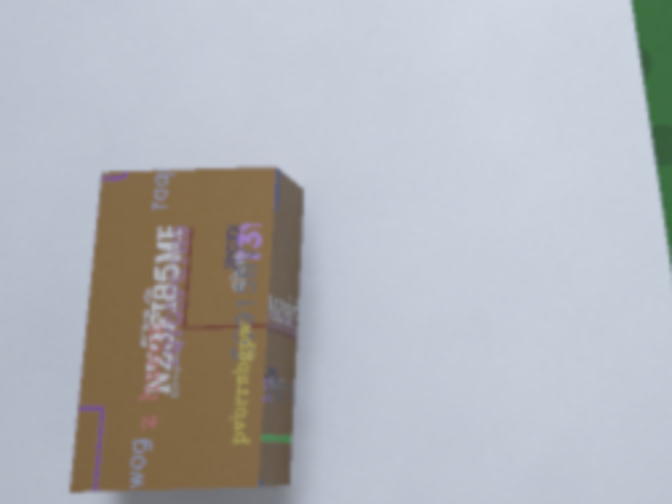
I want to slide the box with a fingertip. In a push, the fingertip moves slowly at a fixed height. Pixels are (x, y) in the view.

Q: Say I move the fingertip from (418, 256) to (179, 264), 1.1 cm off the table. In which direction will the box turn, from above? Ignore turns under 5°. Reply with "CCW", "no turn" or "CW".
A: CCW
